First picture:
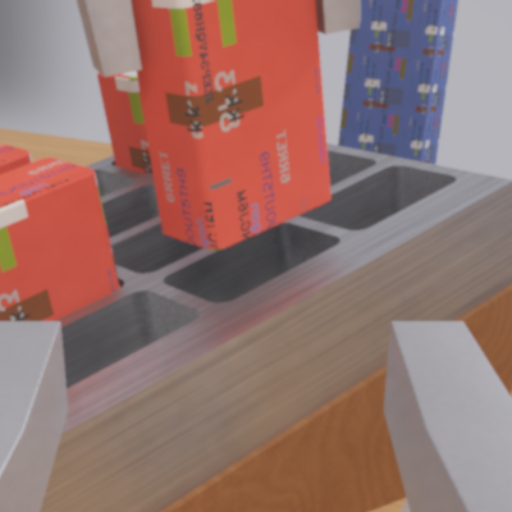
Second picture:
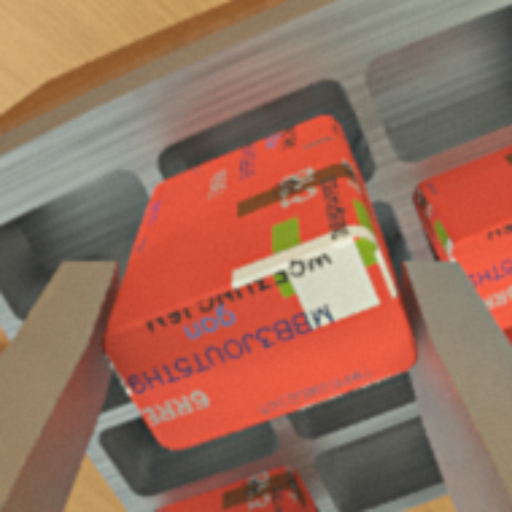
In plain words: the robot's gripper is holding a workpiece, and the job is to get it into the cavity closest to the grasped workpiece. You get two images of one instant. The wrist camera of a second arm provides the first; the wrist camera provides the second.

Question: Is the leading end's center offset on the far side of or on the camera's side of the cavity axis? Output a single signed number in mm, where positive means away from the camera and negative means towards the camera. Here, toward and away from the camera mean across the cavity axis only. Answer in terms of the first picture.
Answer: 4.2

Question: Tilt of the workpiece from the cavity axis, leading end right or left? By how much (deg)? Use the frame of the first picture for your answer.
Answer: 1° left

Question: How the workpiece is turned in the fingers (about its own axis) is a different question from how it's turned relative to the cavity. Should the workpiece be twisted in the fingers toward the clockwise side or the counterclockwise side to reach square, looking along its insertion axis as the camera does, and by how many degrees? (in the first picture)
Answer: the clockwise side, 23 degrees

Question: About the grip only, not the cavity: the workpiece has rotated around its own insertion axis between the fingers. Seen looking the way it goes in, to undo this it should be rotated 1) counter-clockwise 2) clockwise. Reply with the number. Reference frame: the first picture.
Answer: 2

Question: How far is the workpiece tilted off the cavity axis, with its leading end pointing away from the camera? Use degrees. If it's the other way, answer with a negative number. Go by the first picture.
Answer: -1

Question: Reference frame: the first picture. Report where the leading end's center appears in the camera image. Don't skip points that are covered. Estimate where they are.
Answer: [248, 216]

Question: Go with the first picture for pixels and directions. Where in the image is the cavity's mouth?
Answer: [252, 259]

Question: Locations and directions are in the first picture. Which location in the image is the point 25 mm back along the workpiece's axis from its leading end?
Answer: [237, 130]

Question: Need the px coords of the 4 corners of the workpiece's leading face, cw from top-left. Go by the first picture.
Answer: [161, 233], [275, 185], [333, 199], [216, 252]

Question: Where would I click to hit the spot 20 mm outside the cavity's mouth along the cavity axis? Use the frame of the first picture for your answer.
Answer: [243, 194]

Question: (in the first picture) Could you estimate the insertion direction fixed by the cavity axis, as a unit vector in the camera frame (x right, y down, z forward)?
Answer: [0.14, 0.86, 0.48]

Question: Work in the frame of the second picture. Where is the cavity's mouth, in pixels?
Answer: [267, 165]

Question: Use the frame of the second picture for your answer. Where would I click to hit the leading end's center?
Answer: [261, 197]

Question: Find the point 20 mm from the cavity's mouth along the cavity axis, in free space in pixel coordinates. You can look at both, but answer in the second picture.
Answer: [269, 193]

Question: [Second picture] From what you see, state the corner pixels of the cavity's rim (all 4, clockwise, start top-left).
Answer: [150, 154], [338, 72], [381, 177], [200, 252]

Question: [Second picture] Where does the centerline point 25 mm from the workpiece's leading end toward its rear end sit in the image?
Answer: [261, 241]

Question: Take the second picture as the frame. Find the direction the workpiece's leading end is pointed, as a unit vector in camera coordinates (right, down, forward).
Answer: [0.00, -0.45, 0.89]

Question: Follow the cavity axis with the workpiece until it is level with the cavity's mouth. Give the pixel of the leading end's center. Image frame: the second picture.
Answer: [260, 180]

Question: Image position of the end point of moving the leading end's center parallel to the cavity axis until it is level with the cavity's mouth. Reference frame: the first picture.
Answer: [253, 253]
